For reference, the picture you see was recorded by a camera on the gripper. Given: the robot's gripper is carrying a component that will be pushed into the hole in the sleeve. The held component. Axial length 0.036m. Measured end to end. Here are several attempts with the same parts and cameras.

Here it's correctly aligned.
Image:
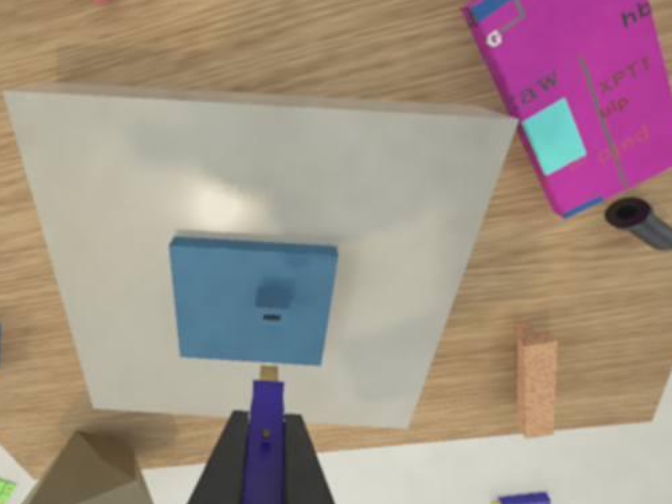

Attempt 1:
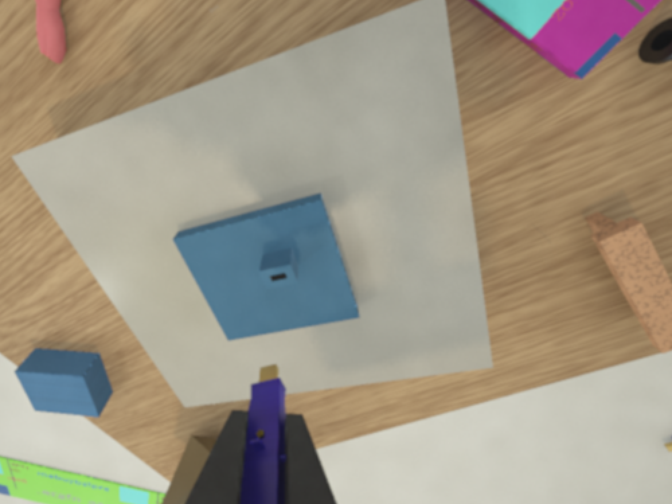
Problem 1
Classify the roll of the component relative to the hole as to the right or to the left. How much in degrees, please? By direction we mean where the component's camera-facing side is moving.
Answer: Left, 2°
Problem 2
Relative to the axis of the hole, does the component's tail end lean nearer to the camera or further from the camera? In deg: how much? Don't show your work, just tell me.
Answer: Nearer, 1°
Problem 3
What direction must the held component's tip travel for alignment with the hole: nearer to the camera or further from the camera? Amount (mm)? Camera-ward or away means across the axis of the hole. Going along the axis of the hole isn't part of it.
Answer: Nearer, 10 mm
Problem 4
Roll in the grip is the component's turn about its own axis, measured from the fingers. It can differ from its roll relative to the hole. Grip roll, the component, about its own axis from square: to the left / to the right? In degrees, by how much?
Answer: Left, 24°
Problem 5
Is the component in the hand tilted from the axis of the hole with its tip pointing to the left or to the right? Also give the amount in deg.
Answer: Left, 4°
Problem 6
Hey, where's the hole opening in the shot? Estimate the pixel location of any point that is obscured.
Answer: (278, 277)
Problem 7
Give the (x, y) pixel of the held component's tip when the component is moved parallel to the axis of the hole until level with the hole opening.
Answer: (277, 299)
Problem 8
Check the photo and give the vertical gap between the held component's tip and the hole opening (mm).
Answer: 26 mm

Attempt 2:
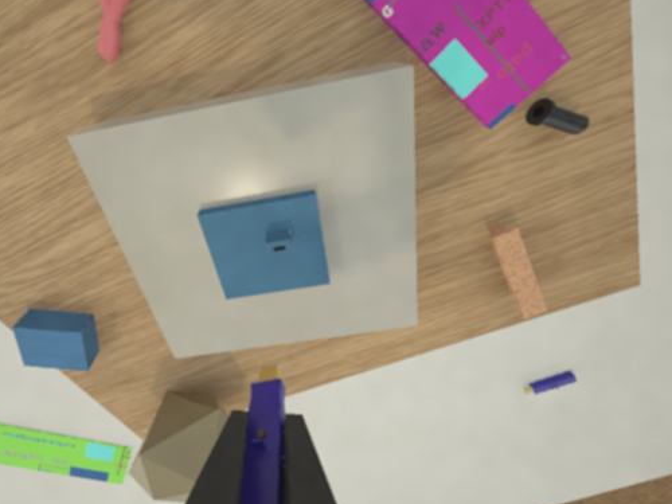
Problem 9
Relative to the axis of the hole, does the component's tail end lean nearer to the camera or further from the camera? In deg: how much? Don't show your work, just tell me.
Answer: Nearer, 1°
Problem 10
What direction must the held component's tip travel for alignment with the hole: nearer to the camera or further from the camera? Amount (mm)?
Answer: Further, 5 mm
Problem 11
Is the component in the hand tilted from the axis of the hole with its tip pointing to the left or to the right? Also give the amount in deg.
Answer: Right, 2°
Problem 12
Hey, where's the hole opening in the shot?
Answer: (279, 248)
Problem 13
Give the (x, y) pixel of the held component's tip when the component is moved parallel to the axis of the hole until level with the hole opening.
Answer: (271, 239)
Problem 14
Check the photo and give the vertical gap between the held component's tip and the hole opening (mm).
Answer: 63 mm

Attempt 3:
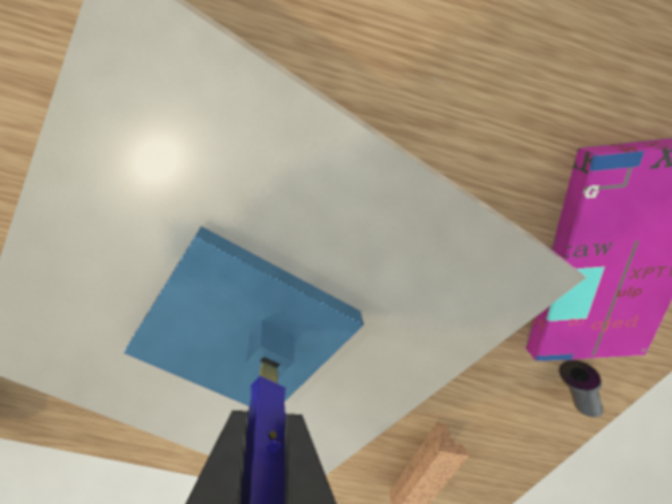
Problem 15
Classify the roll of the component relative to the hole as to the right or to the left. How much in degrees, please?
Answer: 0°
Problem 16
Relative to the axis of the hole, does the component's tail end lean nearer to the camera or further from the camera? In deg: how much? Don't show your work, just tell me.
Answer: 0°
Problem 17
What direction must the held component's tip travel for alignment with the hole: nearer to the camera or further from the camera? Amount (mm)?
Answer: 0 mm
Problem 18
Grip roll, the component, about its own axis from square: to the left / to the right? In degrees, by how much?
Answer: Right, 29°
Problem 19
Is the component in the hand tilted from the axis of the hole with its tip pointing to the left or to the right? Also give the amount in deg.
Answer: 0°
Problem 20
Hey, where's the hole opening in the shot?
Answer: (270, 362)
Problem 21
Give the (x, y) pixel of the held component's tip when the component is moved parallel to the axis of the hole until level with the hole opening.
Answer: (269, 362)
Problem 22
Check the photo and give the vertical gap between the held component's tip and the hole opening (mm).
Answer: 2 mm

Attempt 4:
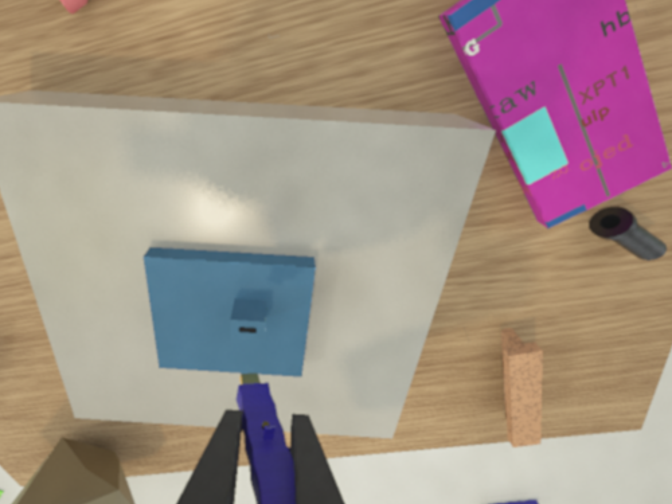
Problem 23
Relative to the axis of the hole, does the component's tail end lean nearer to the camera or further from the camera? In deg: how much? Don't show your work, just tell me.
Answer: Nearer, 14°
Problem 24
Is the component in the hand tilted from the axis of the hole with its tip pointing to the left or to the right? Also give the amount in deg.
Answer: Left, 15°
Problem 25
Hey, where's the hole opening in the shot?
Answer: (247, 330)
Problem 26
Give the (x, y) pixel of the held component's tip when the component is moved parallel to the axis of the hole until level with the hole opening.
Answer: (253, 330)
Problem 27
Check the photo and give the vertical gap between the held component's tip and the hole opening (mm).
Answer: 16 mm

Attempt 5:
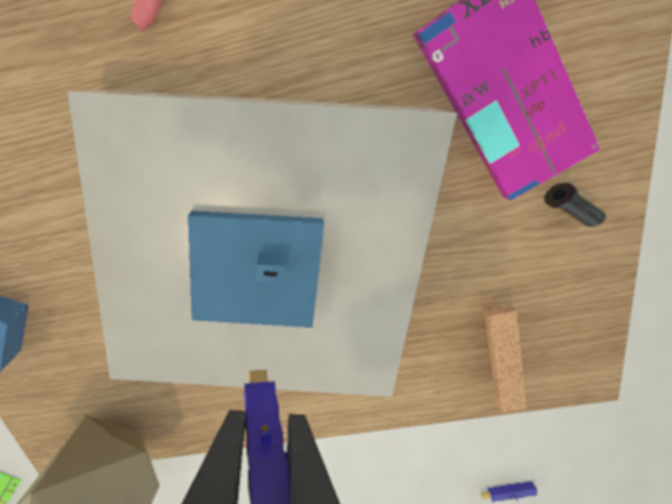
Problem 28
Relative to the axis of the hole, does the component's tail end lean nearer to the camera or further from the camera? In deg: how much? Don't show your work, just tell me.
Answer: Nearer, 3°
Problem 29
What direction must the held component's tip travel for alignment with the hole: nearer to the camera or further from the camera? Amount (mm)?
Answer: Nearer, 3 mm
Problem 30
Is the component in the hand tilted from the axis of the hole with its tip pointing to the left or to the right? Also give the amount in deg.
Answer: Left, 9°
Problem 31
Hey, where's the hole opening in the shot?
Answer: (270, 273)
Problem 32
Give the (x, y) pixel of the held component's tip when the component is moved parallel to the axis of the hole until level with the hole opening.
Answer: (265, 280)
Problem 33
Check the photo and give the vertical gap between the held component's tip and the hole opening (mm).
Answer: 43 mm

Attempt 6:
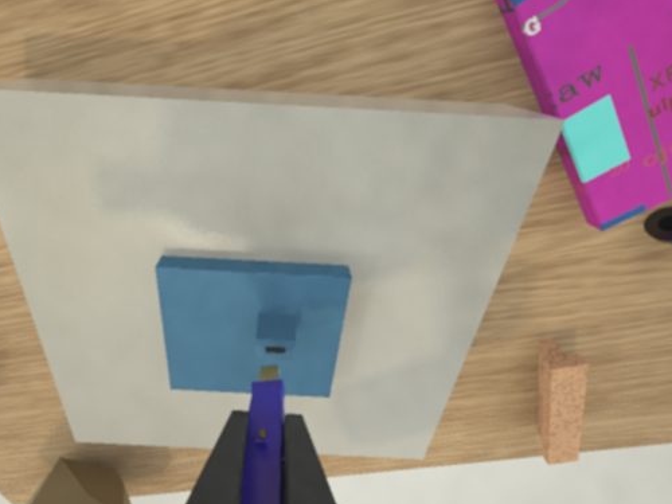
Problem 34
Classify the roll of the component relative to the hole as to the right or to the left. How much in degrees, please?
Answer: Left, 13°
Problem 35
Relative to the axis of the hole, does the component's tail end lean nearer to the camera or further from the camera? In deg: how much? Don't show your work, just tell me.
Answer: 0°
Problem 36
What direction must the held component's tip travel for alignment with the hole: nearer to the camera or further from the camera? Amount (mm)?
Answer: Nearer, 3 mm
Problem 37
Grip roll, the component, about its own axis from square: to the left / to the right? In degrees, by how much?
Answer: Left, 13°
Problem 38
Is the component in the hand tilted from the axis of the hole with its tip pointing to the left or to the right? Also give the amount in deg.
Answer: Right, 1°
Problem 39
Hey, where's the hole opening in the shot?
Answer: (275, 349)
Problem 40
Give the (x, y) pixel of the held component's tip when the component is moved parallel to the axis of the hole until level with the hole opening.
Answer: (269, 356)
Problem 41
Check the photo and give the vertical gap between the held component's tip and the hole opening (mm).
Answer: 4 mm
